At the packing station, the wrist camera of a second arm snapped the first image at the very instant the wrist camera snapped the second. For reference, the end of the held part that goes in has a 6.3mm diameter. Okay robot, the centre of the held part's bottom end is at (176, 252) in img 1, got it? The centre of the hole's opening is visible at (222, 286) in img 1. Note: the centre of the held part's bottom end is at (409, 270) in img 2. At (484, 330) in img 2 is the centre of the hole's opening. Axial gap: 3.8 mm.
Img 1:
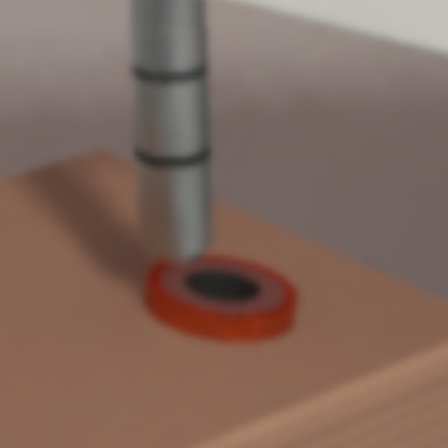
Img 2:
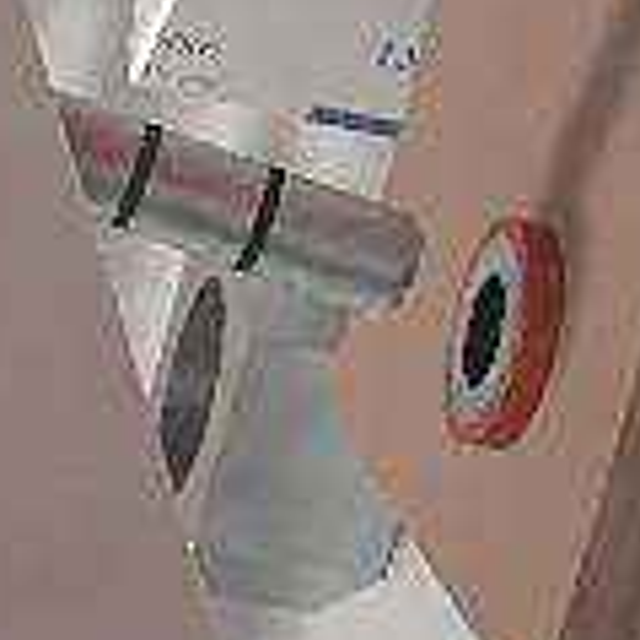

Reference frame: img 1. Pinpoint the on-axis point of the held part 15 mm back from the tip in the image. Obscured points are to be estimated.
(170, 87)

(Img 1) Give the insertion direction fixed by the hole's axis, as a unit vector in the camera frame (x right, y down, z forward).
[-0.12, 0.94, 0.31]

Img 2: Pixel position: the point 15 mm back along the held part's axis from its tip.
(167, 187)

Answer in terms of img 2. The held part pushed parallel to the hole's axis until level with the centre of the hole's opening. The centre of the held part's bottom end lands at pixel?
(470, 282)

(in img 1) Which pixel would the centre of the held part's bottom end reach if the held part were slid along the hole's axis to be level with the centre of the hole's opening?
(171, 293)

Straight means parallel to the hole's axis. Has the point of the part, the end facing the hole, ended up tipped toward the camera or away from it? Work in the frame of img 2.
Toward the camera

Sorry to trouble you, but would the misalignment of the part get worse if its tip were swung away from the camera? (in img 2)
No

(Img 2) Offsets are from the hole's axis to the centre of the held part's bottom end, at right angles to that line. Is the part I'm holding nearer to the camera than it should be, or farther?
It's farther than it should be.

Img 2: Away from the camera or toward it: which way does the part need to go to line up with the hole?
toward

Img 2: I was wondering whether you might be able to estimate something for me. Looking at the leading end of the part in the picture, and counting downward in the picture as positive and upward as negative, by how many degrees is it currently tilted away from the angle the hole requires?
+8°

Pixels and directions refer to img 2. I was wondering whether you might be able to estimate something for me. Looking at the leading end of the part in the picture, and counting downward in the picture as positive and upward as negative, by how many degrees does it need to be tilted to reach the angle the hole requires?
-8°

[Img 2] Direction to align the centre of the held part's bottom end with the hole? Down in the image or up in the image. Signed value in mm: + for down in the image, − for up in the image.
2.5

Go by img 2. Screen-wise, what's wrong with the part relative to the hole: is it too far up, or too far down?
It's too far up on the screen.
